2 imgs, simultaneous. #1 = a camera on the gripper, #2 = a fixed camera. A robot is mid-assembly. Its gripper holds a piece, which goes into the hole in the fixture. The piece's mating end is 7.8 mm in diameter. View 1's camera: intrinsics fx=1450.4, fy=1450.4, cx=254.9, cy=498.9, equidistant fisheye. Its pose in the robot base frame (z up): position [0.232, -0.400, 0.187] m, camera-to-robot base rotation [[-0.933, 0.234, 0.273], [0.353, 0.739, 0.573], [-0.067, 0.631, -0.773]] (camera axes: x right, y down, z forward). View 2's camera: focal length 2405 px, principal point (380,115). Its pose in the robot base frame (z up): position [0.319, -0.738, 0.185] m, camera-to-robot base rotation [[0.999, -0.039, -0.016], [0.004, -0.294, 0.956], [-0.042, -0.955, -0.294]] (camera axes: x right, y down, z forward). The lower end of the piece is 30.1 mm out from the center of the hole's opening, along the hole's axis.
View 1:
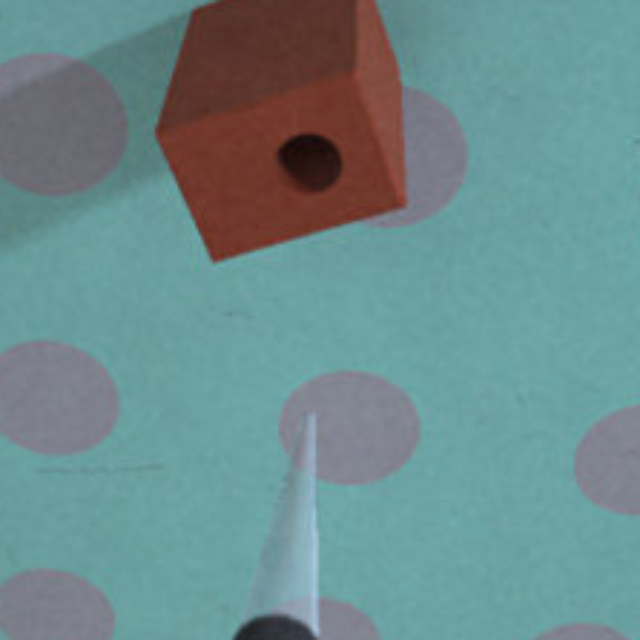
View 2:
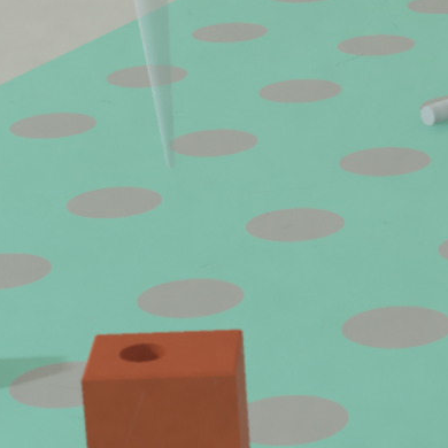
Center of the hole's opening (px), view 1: (308,163)
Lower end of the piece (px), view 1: (308,417)
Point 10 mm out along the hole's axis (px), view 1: (305,198)
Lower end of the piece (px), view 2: (171,166)
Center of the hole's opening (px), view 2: (143,352)
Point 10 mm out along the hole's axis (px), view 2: (139,302)
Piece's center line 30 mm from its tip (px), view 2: (154,22)
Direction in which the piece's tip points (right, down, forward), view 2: [0.07, 0.90, 0.43]
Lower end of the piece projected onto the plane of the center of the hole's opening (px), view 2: (181,313)
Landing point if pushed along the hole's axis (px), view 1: (316,291)
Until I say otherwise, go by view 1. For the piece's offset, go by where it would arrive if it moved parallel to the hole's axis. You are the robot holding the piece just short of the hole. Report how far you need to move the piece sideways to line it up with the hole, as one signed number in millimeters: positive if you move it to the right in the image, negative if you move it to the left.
-2 mm
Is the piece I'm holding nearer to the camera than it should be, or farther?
It's farther than it should be.
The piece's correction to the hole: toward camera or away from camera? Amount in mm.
Toward camera, 20 mm.
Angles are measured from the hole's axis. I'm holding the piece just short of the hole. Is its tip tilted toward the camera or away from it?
Away from the camera.
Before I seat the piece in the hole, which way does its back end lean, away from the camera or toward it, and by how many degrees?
Toward the camera, by 8 degrees.
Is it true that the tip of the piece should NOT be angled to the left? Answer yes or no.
no
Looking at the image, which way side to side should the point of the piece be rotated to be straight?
Left
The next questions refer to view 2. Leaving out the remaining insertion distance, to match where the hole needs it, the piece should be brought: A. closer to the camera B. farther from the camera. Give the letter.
A
